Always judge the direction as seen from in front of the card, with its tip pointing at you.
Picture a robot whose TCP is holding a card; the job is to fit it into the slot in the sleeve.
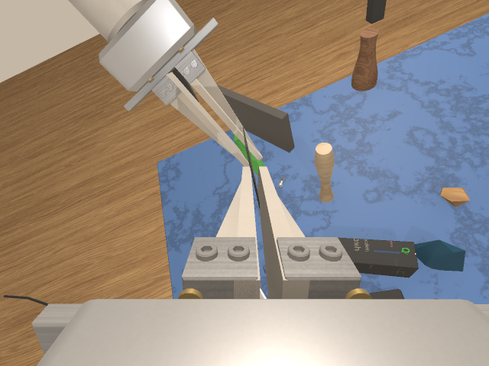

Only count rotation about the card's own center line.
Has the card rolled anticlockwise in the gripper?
no
